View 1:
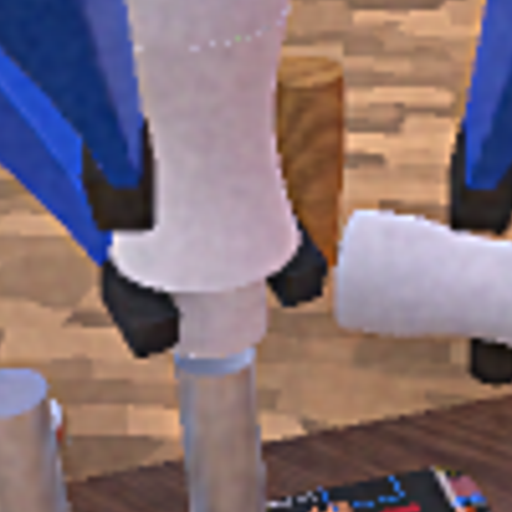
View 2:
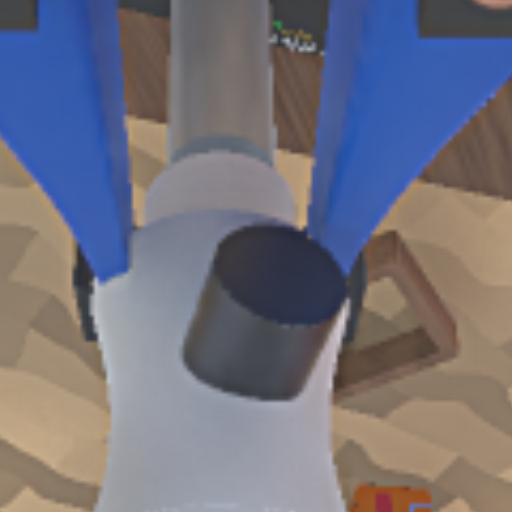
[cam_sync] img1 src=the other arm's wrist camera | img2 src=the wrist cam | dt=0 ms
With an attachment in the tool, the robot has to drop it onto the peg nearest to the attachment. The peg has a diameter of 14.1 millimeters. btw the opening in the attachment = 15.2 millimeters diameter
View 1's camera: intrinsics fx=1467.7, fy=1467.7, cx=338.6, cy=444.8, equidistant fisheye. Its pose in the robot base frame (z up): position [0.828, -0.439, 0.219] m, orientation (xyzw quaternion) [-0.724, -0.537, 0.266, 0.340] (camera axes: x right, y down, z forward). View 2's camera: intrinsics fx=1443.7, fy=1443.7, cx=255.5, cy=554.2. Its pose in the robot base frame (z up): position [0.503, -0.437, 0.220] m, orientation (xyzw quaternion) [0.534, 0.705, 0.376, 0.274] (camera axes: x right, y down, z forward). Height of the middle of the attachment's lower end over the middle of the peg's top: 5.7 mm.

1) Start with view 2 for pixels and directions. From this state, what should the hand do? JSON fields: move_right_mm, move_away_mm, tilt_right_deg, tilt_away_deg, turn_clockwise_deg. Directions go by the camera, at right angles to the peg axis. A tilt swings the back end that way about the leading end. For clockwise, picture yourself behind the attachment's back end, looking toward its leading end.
{"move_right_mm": 0.2, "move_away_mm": -0.4, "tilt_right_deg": 0, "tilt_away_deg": 0, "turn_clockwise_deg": 0}
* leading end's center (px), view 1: (211, 326)
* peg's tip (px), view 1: (213, 352)
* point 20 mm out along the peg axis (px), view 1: (205, 252)
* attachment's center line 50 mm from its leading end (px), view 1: (189, 54)
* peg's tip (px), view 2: (221, 178)
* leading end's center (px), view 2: (219, 210)
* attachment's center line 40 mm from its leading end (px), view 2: (220, 459)
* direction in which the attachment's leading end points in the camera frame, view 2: [-0.02, -0.82, 0.57]
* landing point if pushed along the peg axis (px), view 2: (219, 180)
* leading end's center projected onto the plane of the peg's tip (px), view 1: (214, 353)
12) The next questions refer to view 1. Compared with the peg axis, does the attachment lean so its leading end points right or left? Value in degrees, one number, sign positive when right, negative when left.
0
